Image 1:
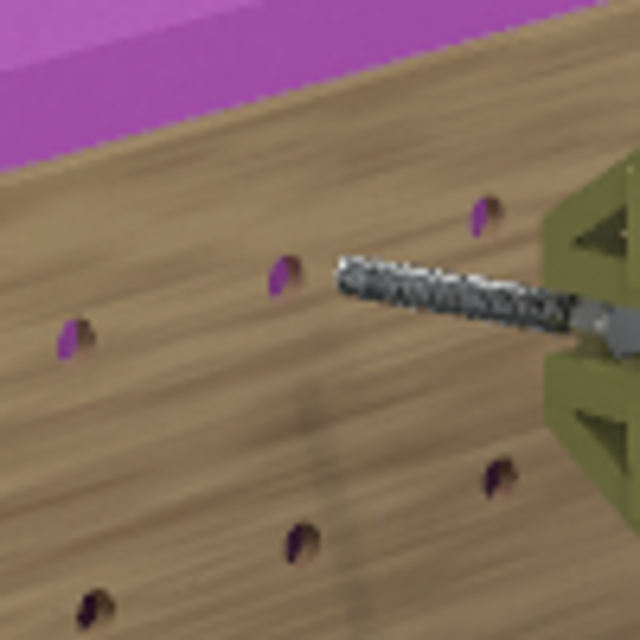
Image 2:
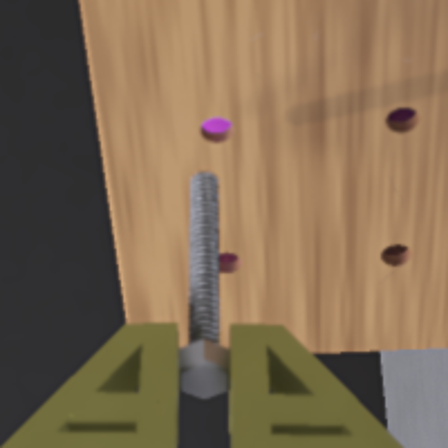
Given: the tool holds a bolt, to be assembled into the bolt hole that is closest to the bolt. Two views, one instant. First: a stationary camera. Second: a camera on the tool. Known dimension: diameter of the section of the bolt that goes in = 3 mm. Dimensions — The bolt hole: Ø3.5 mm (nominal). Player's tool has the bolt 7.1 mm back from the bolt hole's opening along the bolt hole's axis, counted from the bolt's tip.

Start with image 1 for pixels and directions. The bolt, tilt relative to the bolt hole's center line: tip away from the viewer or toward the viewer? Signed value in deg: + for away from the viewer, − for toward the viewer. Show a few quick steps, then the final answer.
Tip at [347, 276]
20 mm back along its center line: [553, 312]
If it were straight, that would be at [551, 315]
The difference has a component of 1.2 px away from the viewer
At about 10.03 px/mm, that's 1.2 / 10.03 = 0.1 mm
Its rear end leans asin(0.1 / 20) = 0° that way
Answer: 0
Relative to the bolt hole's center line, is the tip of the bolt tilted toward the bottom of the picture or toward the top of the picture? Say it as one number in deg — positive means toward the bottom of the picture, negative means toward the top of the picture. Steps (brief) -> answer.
Tip at [347, 276]
20 mm back along its center line: [553, 312]
If it were straight, that would be at [551, 315]
The difference has a component of 4.1 px toward the top of the picture
At about 14.86 px/mm, that's 4.1 / 14.86 = 0.3 mm
Its rear end leans asin(0.3 / 20) = 1° that way, so its tip points toward the bottom of the picture
Answer: 1
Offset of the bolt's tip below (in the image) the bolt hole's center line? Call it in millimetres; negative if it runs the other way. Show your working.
Tip at [347, 276], bolt hole at [286, 279]
Gap along the axis ≈ 7.1 mm
Pushed straight in, it lands at [277, 262]
Its miss has a component of 15.6 px toward the top of the picture
Scale that way ≈ 14.33 px/mm
Offset = 15.6 / 14.33 = 1.1 mm
Answer: -1.1
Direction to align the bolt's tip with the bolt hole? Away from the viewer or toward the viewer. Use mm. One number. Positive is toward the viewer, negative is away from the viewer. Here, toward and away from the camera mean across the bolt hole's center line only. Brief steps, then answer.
Image 1: tip at [347, 276], bolt hole at [286, 279]
Image 2: tip at [204, 180], bolt hole at [216, 130]
Let g be the gap along the axis, d the offset away from image 1's camera, and s the offset downward in image 1
s ≈ -1.1 mm
In image 1 it looks 4.2 mm out along the axis: 0.7 g + 0.71 d = 4.2
In image 2 it looks 5.2 mm out along the axis: 0.64 g - 0.73 d + 0.24 s = 5.2
Solving: g = 7.2 mm, d = -1.2 mm
Answer: -1.2
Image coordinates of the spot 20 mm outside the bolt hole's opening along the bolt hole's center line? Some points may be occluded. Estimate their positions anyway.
[485, 319]
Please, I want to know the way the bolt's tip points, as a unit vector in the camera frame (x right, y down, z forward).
[-0.69, -0.25, 0.68]
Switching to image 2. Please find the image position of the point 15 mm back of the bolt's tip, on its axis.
[204, 285]
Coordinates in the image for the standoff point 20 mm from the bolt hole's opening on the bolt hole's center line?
[220, 264]
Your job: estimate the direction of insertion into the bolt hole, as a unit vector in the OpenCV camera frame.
[0.04, -0.68, 0.73]
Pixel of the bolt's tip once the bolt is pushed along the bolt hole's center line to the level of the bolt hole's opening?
[204, 136]
